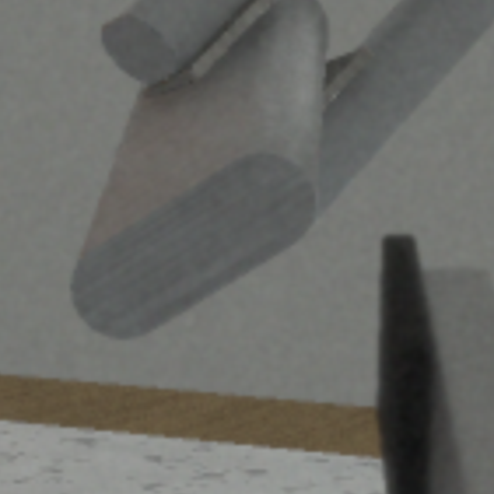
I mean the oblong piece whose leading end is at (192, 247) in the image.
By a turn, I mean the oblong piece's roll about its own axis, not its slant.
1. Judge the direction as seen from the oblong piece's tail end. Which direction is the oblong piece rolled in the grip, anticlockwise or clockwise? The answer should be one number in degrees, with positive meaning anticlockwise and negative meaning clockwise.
7
